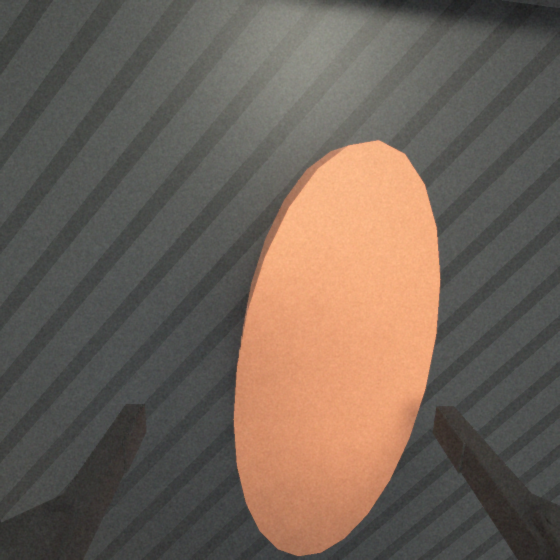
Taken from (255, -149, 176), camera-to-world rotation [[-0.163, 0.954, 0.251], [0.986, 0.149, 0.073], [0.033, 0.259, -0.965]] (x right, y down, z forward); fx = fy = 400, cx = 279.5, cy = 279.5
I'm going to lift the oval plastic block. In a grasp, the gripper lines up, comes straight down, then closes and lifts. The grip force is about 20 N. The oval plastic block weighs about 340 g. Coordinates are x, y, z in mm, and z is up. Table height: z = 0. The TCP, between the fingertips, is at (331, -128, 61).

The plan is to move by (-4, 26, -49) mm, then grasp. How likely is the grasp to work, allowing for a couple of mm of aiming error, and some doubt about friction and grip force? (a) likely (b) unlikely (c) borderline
c
